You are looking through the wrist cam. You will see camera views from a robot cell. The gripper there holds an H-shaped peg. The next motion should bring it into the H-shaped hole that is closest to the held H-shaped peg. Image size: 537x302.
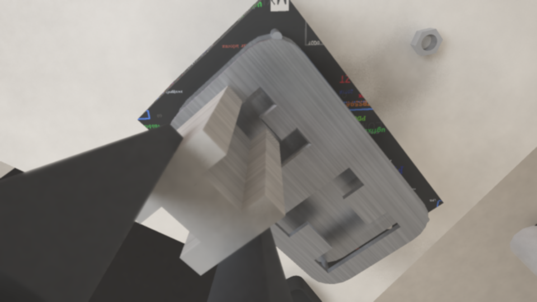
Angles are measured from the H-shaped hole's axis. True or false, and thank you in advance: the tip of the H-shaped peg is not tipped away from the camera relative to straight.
False
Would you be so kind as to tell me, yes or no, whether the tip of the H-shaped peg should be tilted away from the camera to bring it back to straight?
No
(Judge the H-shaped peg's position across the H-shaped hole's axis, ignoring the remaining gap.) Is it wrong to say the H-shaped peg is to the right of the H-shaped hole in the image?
Yes
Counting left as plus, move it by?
-17 mm
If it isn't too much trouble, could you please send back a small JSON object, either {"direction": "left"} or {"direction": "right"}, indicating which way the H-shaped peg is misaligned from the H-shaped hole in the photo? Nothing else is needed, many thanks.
{"direction": "left"}
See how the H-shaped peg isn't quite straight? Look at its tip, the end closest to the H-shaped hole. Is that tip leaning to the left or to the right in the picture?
Right
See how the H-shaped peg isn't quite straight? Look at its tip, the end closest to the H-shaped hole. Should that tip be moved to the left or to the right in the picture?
Left
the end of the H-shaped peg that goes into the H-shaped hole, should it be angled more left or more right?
left
